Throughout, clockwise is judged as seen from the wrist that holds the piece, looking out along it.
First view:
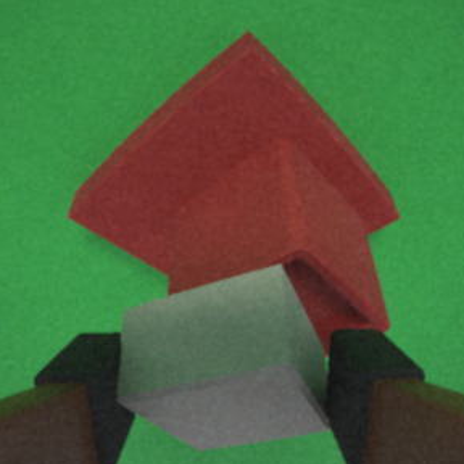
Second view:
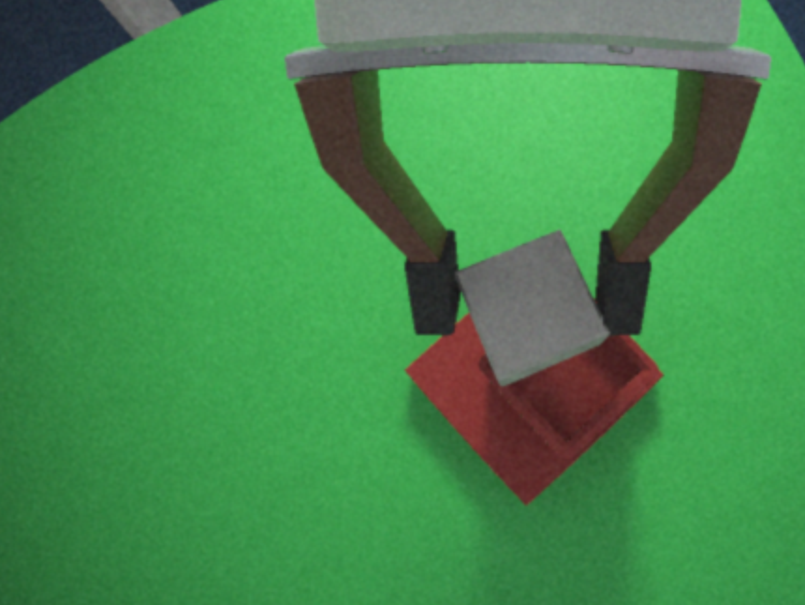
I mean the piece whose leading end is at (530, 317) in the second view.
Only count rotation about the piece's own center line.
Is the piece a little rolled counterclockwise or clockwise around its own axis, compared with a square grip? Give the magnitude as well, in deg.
23° counterclockwise
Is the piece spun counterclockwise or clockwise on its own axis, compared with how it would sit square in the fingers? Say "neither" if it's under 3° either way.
counterclockwise
